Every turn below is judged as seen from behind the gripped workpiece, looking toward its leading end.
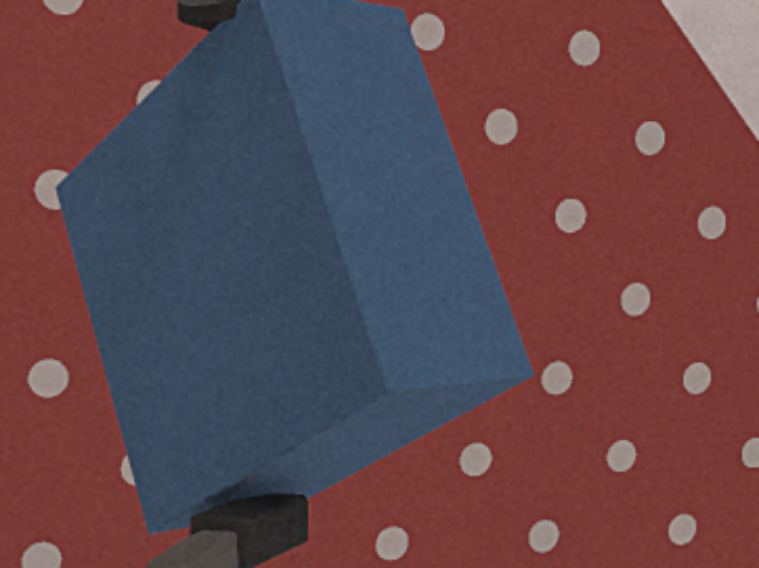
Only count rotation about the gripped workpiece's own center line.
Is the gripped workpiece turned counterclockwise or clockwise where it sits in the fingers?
counterclockwise

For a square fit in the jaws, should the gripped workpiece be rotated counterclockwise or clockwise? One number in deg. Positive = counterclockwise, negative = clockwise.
-24
